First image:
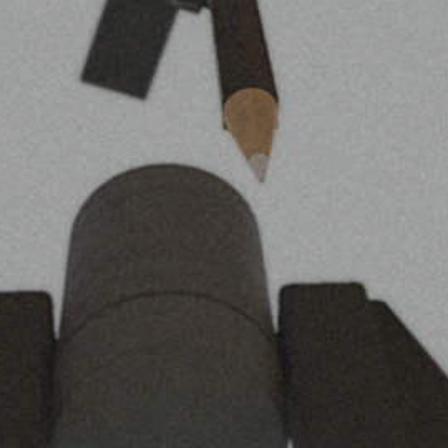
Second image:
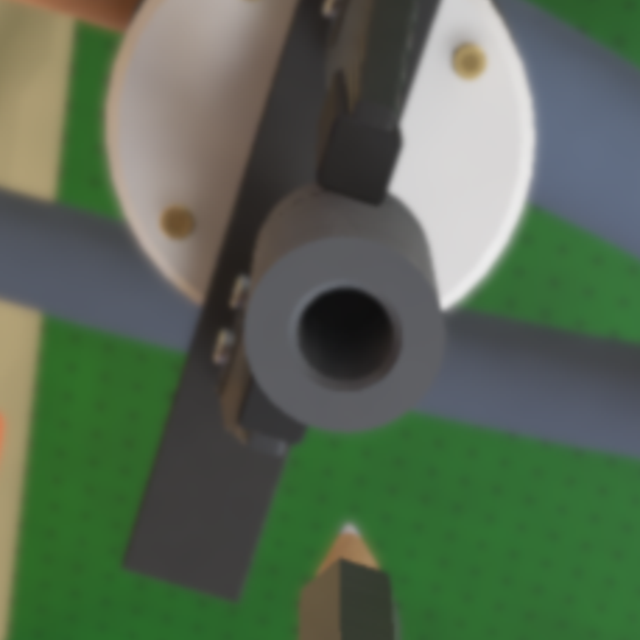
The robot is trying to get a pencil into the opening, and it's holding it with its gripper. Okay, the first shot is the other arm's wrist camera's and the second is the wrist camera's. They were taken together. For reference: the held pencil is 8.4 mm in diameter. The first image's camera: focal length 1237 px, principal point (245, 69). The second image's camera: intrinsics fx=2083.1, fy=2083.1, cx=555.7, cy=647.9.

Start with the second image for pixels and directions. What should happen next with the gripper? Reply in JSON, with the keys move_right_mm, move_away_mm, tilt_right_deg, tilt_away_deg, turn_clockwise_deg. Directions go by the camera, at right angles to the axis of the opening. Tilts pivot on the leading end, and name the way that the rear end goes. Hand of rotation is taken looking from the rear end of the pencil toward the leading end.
{"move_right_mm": 0.1, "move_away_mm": -11.9, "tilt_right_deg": 0, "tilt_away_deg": 0, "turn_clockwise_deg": 0}
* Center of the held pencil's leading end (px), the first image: (261, 180)
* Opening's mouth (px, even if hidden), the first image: (165, 247)
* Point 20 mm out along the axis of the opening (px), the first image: (164, 153)
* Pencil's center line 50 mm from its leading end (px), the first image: (235, 22)
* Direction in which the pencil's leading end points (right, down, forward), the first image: [0.07, 0.40, -0.91]
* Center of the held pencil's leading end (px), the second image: (348, 527)
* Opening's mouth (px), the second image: (345, 336)
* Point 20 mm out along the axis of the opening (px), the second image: (346, 397)
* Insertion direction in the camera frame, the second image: [-0.10, -0.40, 0.91]
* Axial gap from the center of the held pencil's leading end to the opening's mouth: 20 mm
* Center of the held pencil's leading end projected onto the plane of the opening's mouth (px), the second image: (347, 455)
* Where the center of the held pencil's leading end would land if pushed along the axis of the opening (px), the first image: (277, 277)
